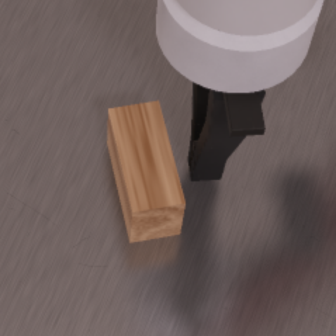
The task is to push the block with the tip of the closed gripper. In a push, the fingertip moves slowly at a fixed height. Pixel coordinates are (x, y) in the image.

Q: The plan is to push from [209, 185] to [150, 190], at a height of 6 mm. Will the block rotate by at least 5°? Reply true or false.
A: true
